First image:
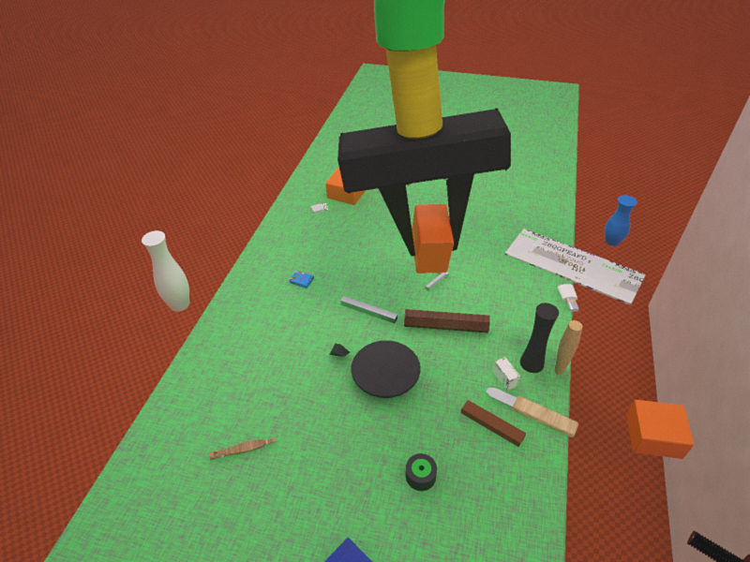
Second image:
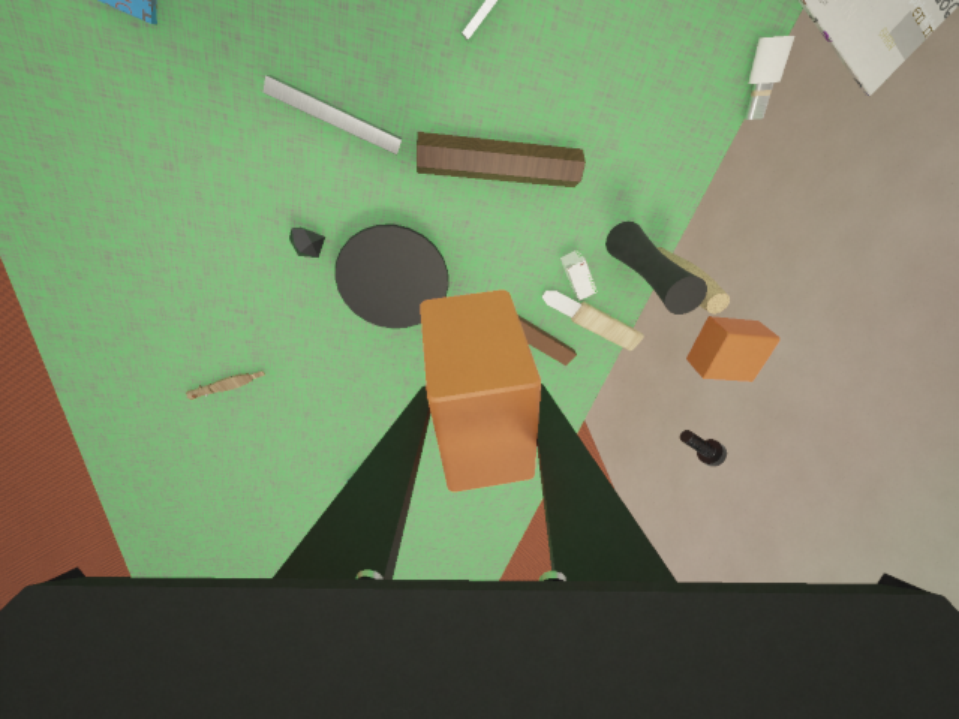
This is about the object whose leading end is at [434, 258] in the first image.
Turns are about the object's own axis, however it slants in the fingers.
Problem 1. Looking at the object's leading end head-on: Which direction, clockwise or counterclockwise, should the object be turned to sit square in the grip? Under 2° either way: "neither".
Counterclockwise
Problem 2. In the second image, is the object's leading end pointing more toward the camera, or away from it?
Away
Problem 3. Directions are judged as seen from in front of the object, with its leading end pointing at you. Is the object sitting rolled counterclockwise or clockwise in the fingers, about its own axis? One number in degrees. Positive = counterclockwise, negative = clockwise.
-10
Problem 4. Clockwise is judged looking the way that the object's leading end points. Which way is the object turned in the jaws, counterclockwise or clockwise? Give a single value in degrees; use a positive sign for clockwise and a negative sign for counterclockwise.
-10
